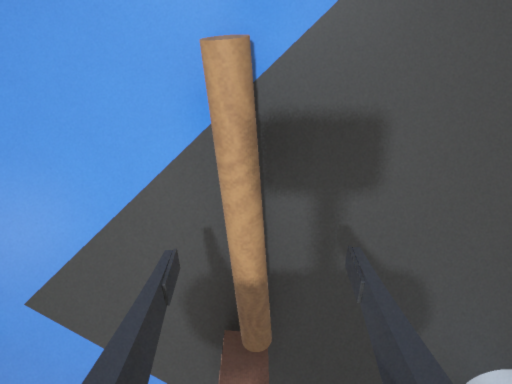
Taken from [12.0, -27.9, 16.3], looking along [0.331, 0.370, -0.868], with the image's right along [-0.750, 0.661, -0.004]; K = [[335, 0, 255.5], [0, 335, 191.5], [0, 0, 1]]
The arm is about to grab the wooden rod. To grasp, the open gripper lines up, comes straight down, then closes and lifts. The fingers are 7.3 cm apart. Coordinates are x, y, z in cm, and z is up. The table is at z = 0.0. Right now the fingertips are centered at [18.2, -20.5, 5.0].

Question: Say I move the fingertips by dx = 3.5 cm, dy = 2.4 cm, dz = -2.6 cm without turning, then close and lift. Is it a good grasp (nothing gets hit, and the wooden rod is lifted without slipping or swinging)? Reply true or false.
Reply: false

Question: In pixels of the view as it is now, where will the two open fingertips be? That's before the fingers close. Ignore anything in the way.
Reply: [178, 284] and [307, 282]

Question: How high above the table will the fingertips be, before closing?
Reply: 2.4 cm
